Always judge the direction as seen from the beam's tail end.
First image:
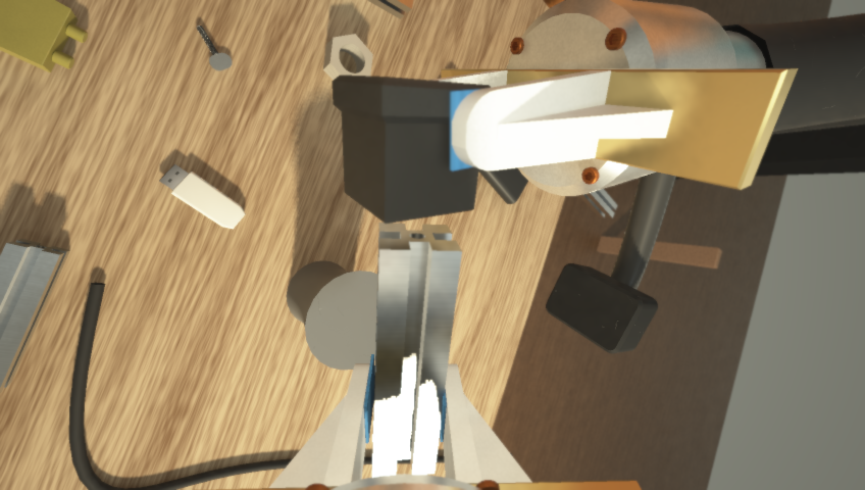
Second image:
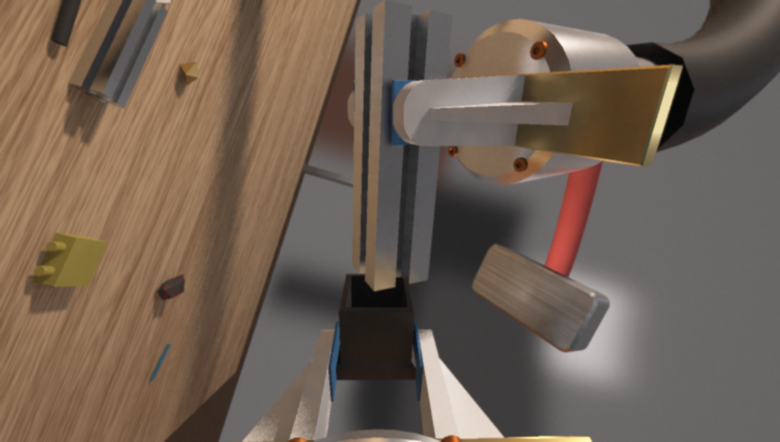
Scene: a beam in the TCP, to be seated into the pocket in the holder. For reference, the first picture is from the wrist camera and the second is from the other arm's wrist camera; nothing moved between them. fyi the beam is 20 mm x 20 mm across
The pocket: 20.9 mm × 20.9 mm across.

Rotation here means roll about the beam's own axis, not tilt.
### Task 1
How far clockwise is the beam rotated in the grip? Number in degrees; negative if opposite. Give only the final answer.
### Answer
+5.2
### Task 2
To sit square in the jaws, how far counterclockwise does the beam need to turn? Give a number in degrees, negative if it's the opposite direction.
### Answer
+5.2
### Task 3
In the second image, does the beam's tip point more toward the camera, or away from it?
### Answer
Away
